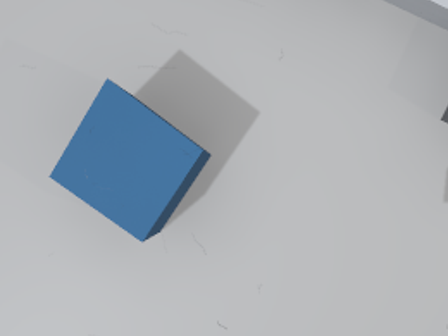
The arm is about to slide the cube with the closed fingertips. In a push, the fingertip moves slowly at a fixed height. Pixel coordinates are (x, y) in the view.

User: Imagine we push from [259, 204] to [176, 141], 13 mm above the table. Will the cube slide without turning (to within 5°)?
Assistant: No
